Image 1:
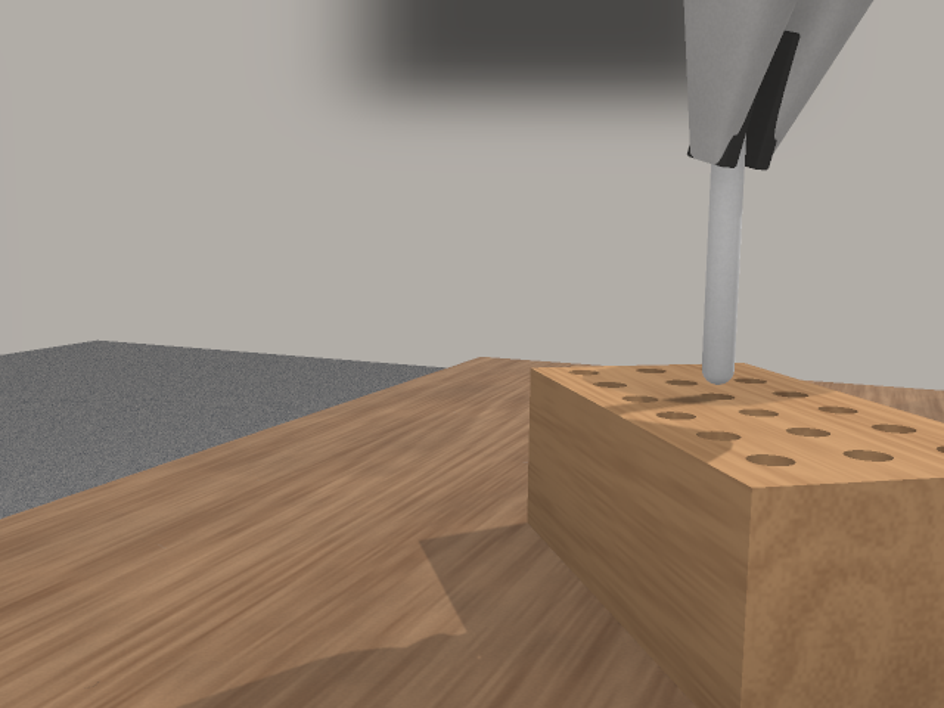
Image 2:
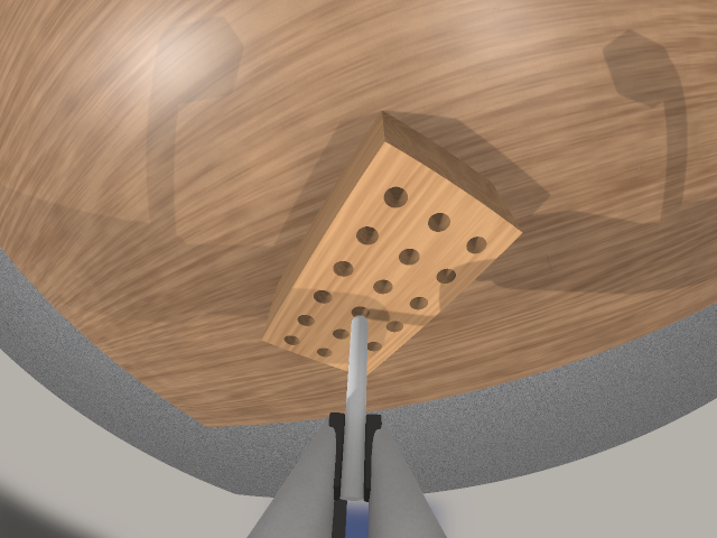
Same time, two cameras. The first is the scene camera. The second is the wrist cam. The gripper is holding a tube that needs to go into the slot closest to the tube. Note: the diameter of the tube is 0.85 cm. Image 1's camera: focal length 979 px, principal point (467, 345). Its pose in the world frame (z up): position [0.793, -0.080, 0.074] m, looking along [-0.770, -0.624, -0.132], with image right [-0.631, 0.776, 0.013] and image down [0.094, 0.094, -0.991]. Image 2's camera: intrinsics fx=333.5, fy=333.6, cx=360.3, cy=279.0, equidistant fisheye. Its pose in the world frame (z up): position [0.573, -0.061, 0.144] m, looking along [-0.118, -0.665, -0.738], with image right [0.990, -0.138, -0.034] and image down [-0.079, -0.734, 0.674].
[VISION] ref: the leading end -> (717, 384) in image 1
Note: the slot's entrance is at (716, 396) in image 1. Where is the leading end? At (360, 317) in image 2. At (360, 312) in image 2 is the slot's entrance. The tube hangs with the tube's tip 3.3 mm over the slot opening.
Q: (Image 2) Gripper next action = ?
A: It's lined up and straight, so guide it straight in.
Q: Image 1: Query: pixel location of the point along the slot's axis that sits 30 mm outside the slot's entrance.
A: (722, 284)
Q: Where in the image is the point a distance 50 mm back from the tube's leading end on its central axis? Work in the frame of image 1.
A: (726, 194)
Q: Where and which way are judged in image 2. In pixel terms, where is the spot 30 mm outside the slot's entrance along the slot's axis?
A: (358, 360)
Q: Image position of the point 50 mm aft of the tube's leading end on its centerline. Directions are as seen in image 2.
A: (356, 405)
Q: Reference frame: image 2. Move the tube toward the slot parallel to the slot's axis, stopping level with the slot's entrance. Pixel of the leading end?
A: (360, 312)
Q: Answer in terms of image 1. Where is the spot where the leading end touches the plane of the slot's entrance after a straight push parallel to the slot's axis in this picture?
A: (716, 396)
